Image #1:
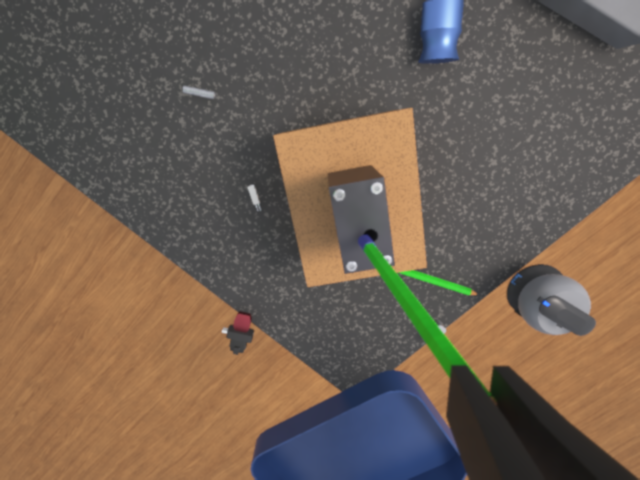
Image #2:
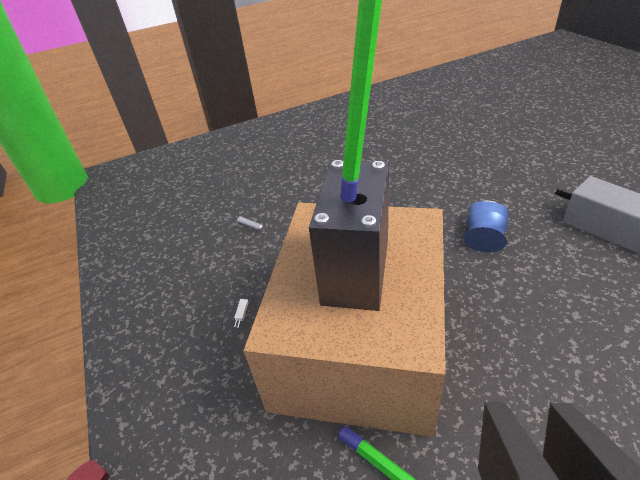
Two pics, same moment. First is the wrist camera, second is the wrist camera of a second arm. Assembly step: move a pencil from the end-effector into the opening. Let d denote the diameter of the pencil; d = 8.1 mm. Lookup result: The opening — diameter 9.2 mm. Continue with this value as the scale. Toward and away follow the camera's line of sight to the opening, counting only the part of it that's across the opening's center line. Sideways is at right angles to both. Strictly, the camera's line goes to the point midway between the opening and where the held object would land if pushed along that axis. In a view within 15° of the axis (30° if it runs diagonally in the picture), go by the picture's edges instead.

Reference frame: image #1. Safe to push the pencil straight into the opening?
No. Tilt the pencil's tail end 8° left and 5° to the near side, pivoting on its leading end. Shift the pencil 5.0 mm right and 0.6 mm to the near side. Then guide it straight in.
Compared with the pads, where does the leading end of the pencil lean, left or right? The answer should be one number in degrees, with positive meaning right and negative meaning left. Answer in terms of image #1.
-9
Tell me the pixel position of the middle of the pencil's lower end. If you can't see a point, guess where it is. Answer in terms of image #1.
(363, 240)
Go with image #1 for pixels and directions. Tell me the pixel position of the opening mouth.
(370, 236)
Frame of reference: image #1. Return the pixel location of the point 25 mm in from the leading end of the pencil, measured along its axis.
(375, 256)
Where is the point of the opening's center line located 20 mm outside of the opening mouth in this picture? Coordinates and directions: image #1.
(375, 247)
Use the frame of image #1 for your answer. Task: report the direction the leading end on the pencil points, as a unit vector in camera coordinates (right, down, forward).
[-0.14, -0.36, 0.92]
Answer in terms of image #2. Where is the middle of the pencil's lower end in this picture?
(347, 198)
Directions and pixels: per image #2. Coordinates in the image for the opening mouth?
(357, 199)
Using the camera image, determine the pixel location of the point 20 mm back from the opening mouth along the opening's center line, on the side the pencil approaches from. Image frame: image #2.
(356, 165)
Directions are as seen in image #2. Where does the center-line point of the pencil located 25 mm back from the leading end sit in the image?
(352, 157)
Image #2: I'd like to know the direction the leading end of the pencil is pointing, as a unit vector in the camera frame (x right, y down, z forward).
[-0.04, 0.68, 0.73]
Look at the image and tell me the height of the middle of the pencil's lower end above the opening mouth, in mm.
1.5
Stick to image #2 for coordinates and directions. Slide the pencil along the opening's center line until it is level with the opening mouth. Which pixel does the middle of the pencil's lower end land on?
(348, 200)
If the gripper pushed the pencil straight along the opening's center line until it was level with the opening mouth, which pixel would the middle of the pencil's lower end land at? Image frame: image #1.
(363, 239)
